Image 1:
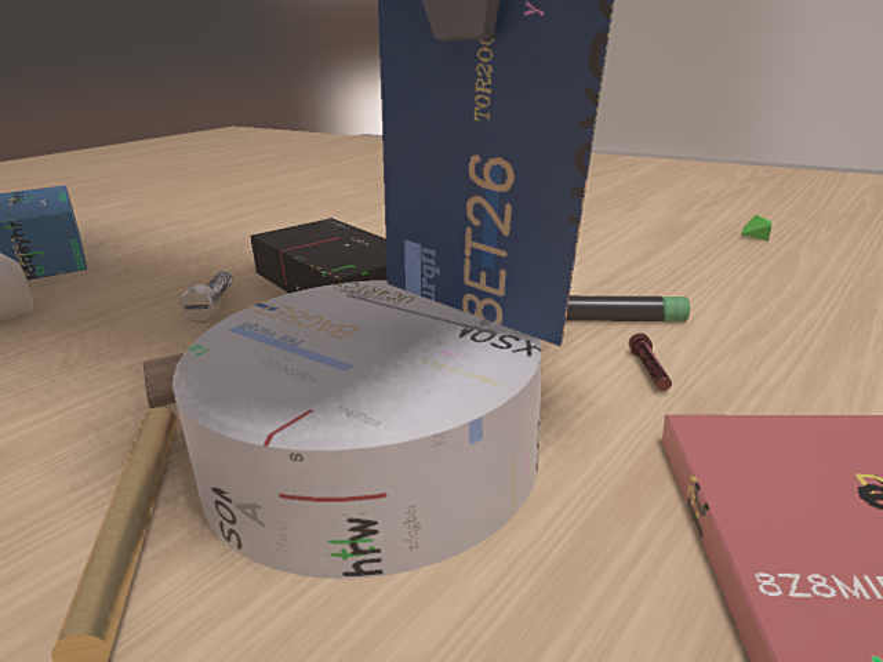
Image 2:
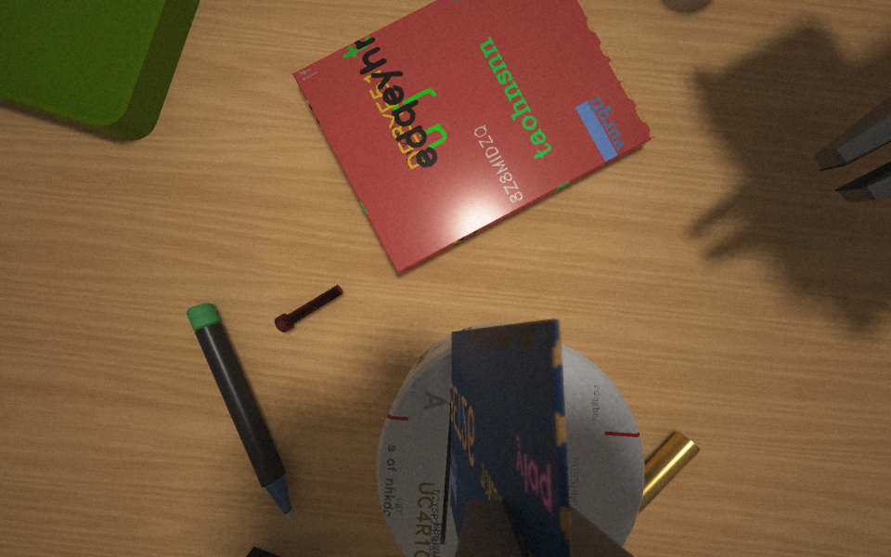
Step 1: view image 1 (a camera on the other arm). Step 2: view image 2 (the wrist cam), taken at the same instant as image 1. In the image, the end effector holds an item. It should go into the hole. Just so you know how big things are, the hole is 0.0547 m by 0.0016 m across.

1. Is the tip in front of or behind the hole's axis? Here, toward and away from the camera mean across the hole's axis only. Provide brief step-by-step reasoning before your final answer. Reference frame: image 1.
Image 1: tip at [468, 313], hole at [416, 313]
Image 2: tip at [452, 413], hole at [448, 462]
Let g be the gap along the axis, d the offset away from image 1's camera, and s the offset to the right in image 1
s ≈ 14.5 mm
In image 1 it looks -0.9 mm out along the axis: 0.92 g + 0.39 d - 0.02 s = -0.9
In image 2 it looks 1.0 mm across the axis (right is positive): -0.83 d - 0.56 s = 1.0
Solving: g = 4.0 mm, d = -11.0 mm
=> In front
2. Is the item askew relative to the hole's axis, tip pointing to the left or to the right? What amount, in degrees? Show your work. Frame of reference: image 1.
Tip at [468, 313]
50 mm back along its center line: [478, 125]
If it were straight, that would be at [463, 118]
The difference has a component of 12.6 px to the right
At about 4.35 px/mm, that's 12.6 / 4.35 = 2.9 mm
Its back end leans asin(2.9 / 50) = 3° that way, so its tip points to the left
=> Left, 3 degrees
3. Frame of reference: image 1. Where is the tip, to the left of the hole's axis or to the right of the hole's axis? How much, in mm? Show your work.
Tip at [468, 313], hole at [416, 313]
Gap along the axis ≈ 4.0 mm
Pushed straight in, it lands at [469, 326]
Its miss has a component of 52.2 px to the right
Scale that way ≈ 3.59 px/mm
Offset = 52.2 / 3.59 = 14.5 mm
=> Right, 14.5 mm
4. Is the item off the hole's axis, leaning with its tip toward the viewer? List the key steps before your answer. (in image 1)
If it were straight, the item would be seen about 67° from end-on
It's seen about 57° from end-on
Its back end leans 67 - 57 = 10° toward the viewer, so its tip points away from the viewer
=> No
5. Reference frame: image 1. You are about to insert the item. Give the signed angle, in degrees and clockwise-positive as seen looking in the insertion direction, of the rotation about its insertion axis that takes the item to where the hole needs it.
+3°
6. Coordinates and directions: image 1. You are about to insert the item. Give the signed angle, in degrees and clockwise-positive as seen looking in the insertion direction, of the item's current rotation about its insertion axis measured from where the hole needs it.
-3°
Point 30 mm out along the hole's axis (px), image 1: [409, 209]
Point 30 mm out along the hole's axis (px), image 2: [447, 525]
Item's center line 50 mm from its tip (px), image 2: [482, 475]
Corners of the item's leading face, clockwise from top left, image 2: [451, 335], [454, 335], [453, 498], [450, 498]
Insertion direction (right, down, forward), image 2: [0.00, 0.04, 1.00]
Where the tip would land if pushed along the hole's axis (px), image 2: [452, 409]
